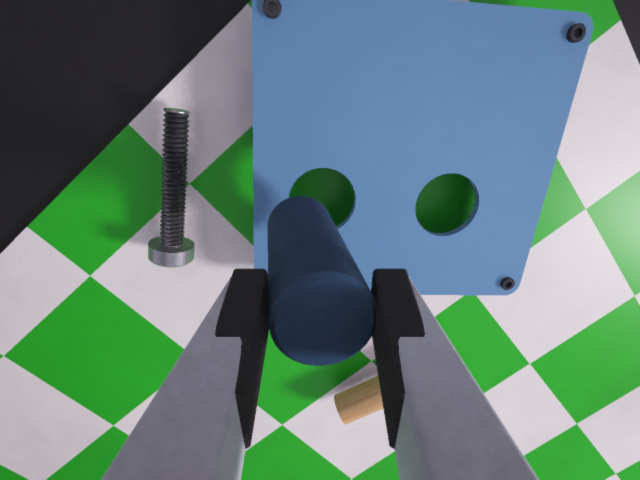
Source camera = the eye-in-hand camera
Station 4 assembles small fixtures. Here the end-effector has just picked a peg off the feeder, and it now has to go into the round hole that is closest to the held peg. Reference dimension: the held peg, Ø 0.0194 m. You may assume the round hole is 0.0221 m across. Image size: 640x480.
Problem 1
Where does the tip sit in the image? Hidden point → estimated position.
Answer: [299, 226]
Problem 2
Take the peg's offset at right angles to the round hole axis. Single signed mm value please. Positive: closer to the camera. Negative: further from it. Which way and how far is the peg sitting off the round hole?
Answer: -3.0
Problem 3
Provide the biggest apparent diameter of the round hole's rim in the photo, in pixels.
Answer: 68 px
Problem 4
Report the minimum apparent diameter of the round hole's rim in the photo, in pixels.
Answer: 64 px
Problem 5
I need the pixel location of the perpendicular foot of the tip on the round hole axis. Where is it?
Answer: [325, 211]
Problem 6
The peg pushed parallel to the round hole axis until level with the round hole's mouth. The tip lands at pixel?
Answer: [298, 214]
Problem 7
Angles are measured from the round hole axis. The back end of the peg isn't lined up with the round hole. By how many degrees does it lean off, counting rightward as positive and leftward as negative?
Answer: +3°
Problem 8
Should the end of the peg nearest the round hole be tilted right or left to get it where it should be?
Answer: right
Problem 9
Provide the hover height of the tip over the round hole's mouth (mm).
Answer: 10.8 mm
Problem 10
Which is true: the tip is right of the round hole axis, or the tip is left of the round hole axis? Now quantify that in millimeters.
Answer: left, 8.5 mm
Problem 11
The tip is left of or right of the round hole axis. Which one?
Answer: left
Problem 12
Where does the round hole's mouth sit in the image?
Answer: [322, 201]
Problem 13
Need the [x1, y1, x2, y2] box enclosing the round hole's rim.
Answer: [288, 167, 355, 232]
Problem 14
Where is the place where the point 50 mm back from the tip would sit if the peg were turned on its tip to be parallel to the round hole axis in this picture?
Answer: [308, 320]
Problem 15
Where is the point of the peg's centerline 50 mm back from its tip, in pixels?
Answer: [322, 315]
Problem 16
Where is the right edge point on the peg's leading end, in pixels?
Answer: [327, 220]
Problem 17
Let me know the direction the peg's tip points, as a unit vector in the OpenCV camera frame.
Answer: [-0.13, -0.36, 0.92]
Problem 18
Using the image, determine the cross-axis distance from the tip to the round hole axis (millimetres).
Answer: 9.0 mm
